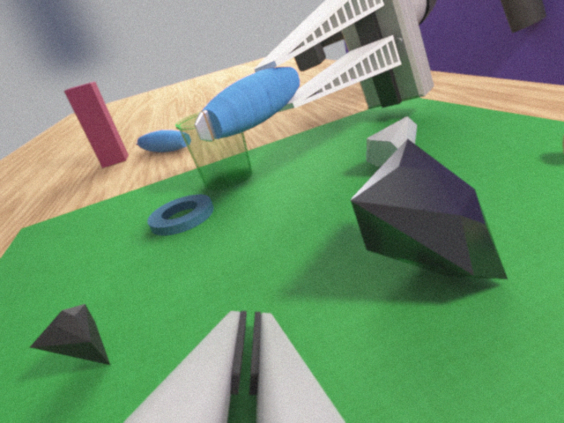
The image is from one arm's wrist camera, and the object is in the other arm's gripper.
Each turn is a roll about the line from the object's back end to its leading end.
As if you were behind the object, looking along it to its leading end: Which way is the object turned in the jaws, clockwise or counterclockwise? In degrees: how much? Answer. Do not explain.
10 degrees counterclockwise
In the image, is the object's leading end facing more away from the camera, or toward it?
Toward
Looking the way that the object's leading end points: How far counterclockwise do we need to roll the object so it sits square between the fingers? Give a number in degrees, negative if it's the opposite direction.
-10
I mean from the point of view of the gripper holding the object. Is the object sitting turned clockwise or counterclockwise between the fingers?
Counterclockwise
